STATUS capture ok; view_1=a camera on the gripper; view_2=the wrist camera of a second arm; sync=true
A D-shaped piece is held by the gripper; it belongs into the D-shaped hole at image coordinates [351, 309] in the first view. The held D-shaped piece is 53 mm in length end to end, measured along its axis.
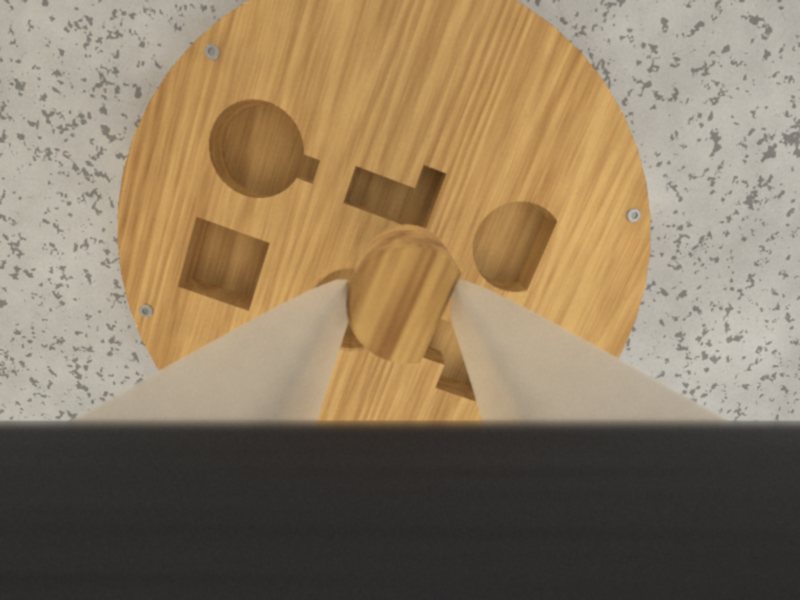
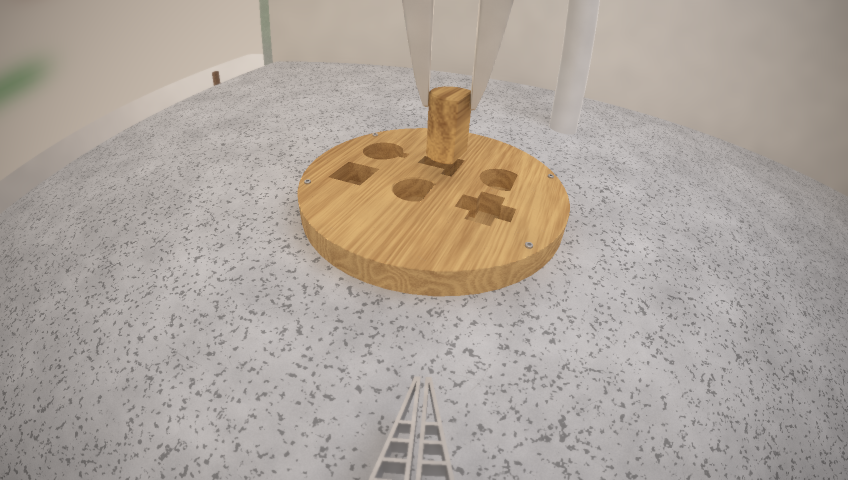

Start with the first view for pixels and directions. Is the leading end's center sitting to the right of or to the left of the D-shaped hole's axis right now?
Right
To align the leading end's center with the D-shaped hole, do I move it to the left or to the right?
Left
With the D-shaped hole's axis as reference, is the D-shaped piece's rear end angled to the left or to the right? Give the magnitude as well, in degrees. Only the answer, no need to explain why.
0°
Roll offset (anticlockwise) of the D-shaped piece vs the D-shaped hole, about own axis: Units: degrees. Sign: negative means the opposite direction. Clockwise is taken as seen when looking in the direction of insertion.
-3
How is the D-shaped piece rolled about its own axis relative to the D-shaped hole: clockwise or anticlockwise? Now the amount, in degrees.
3° clockwise
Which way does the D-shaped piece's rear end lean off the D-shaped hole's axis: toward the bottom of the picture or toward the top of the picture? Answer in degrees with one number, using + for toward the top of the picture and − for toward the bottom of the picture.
0
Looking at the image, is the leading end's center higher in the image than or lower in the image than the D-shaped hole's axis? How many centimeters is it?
2.1 cm higher
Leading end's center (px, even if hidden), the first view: x=406, y=271
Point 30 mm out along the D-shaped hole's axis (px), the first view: x=343, y=331
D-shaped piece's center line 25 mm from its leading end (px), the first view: x=407, y=285
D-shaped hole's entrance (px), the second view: x=415, y=188
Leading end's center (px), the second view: x=448, y=155
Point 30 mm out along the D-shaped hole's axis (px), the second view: x=417, y=154
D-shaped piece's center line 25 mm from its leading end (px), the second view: x=450, y=126
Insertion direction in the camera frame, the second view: [-0.04, 0.78, 0.62]
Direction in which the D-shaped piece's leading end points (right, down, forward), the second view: [-0.04, 0.78, 0.62]
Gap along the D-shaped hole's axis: 2.1 cm
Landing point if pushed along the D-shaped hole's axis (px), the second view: x=446, y=177
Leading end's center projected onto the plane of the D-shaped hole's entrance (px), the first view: x=405, y=261
